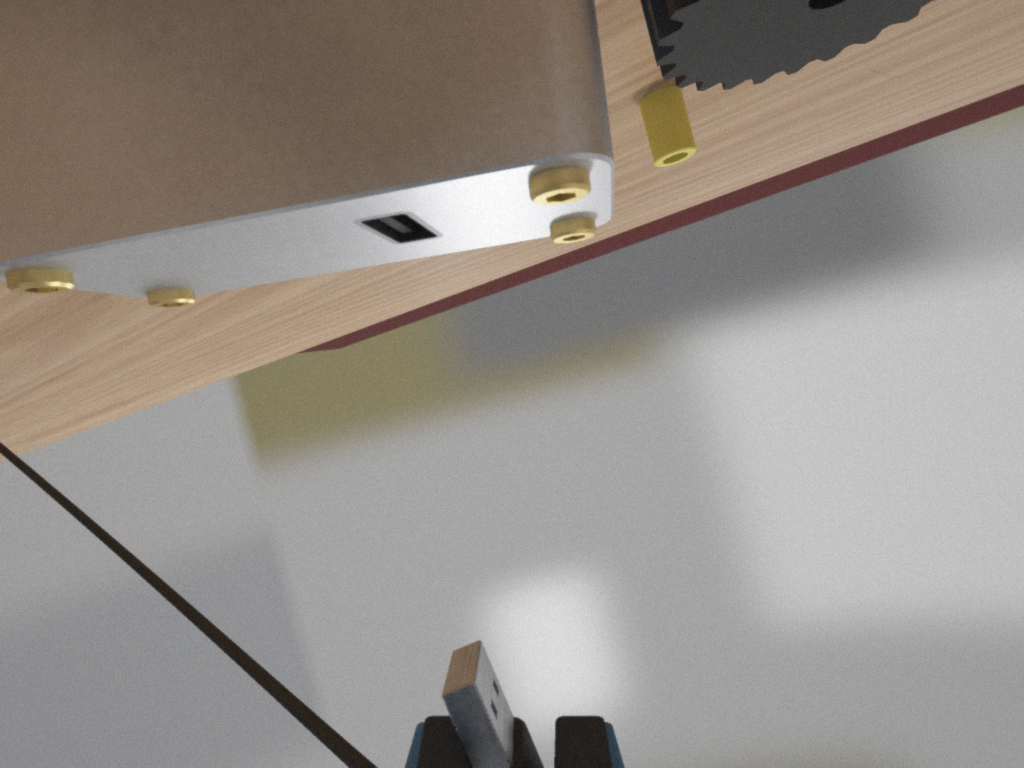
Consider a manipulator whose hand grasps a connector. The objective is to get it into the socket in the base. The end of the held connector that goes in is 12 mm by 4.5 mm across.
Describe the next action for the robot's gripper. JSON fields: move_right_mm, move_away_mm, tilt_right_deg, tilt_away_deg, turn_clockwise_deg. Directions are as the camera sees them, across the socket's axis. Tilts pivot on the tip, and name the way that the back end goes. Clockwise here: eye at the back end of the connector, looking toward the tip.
{"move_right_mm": 0.0, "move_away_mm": -5.5, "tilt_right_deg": -15, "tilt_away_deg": 4, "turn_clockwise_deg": -9}
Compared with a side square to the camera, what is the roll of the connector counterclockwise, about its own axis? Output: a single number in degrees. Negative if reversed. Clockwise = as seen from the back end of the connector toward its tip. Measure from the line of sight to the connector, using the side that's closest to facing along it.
+15
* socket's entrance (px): [402, 229]
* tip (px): [462, 664]
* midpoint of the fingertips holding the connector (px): [514, 750]
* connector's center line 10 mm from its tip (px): [491, 734]
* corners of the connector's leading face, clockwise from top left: [451, 650], [481, 638], [474, 681], [440, 695]
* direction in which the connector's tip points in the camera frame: [-0.39, -0.92, -0.01]
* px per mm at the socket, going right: 8.6
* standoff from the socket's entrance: 55.4 mm
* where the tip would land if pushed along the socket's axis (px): [403, 240]
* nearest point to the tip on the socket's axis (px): [465, 686]
